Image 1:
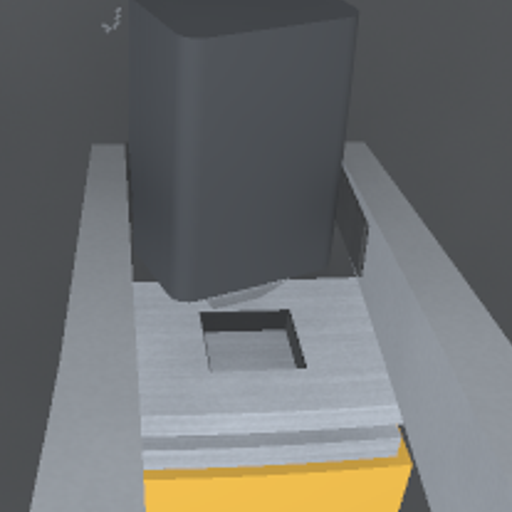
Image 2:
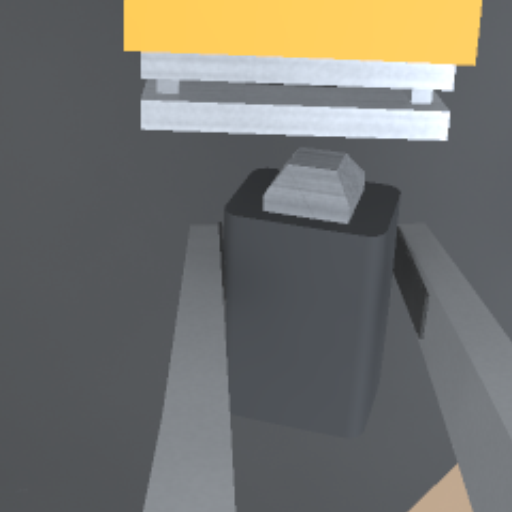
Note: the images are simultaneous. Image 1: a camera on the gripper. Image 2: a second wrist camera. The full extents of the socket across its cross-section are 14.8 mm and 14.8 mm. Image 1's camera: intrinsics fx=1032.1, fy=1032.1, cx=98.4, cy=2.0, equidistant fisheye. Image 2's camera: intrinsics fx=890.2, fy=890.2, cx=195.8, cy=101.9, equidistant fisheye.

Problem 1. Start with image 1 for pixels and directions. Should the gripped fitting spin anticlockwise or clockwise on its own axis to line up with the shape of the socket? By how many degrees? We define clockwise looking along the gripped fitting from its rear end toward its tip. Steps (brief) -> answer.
Across its tip, its midline runs from (202, 295) to (247, 284)
Matched to the socket, that would run from (200, 291) to (250, 289)
So it's rolled about 19° anticlockwise
Final answer: clockwise, 19 deg
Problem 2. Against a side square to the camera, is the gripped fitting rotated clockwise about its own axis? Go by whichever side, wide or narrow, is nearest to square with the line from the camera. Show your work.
Across its tip, its midline runs from (202, 295) to (247, 284)
Square to the camera, that would run from (200, 288) to (250, 291)
So it's rolled about 29° anticlockwise
Final answer: no
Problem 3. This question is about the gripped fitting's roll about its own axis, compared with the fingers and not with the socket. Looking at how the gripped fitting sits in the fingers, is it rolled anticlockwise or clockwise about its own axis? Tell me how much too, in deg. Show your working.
Across its tip, its midline runs from (202, 295) to (247, 284)
Square in the fingers, that would run from (200, 290) to (250, 289)
So it's rolled about 20° anticlockwise
Final answer: anticlockwise, 20 deg
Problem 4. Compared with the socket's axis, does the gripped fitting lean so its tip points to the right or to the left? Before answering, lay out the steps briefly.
Tip at (225, 290)
30 mm back along its center line: (237, 116)
If it were straight, that would be at (243, 118)
The difference has a component of 6.2 px to the left
At about 7.07 px/mm, that's 6.2 / 7.07 = 0.9 mm
Its rear end leans asin(0.9 / 30) = 2° that way, so its tip points to the right
Final answer: right
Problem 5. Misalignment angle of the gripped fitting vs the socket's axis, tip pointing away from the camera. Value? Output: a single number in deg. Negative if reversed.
-1
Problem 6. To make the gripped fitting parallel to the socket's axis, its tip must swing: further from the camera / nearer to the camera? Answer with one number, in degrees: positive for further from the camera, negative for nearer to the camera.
1
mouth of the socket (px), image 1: (251, 339)
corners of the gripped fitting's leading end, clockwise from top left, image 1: (192, 282), (236, 272), (259, 298), (213, 309)
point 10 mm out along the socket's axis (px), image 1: (258, 290)
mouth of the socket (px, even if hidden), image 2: (290, 98)
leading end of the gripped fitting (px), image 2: (317, 158)
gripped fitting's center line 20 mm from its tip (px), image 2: (310, 266)
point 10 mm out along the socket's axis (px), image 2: (286, 158)
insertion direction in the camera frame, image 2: [0.03, -0.95, -0.30]
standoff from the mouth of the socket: 10.0 mm
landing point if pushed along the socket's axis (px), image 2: (322, 99)
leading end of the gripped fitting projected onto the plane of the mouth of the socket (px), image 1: (220, 339)
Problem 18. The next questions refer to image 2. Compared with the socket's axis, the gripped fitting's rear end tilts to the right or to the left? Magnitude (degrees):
right, 1 deg
